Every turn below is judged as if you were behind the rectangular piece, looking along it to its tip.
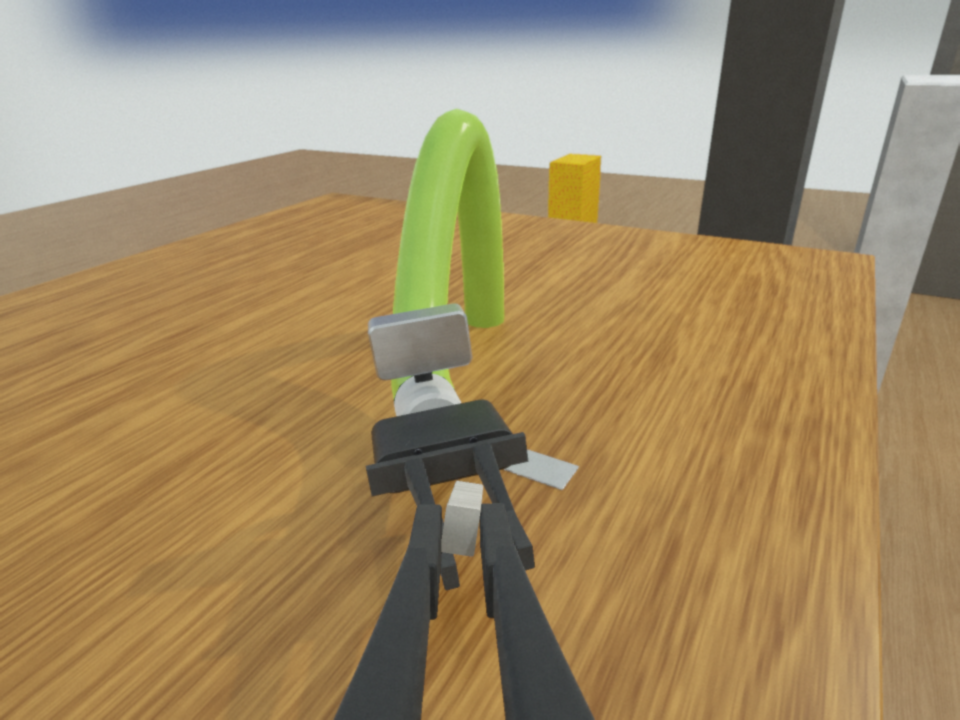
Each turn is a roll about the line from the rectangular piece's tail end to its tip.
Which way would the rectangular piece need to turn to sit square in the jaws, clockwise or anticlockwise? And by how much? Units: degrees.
anticlockwise, 9 degrees
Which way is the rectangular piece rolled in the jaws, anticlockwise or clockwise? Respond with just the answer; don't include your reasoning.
clockwise
